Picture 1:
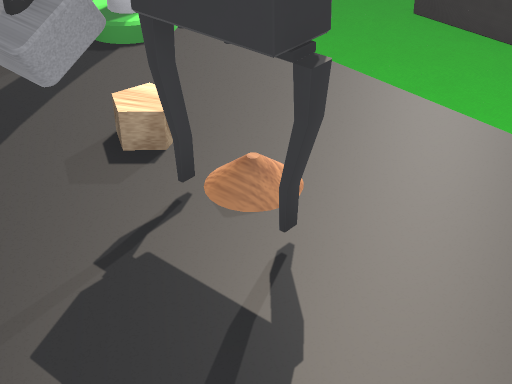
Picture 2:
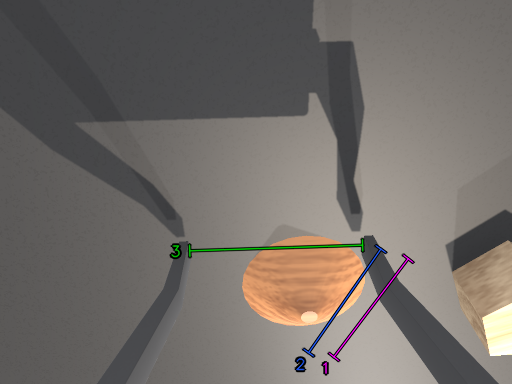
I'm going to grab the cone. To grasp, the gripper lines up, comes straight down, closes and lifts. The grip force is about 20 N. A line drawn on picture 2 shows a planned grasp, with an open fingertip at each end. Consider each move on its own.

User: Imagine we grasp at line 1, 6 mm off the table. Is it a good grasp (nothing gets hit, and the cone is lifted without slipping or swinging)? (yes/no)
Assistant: no

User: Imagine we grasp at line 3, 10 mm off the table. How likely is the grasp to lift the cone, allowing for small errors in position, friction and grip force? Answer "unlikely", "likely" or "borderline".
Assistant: unlikely
